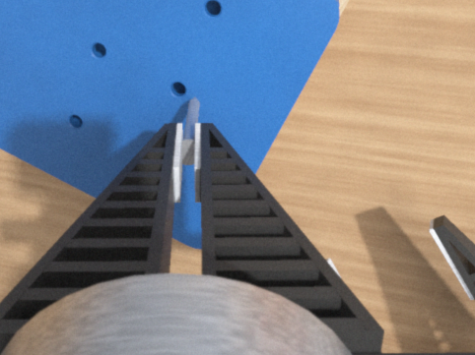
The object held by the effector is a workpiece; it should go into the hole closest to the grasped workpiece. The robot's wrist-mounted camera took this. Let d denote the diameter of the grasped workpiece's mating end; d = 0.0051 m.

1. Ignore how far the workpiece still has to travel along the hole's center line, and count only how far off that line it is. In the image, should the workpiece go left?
Yes
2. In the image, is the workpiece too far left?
No
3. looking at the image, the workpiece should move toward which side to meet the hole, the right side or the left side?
the left side
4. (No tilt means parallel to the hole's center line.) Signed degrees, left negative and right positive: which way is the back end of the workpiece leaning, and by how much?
+12°
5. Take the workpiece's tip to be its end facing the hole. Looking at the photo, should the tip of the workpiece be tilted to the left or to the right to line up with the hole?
To the right.
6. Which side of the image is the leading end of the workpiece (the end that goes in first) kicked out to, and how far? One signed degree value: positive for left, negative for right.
12°
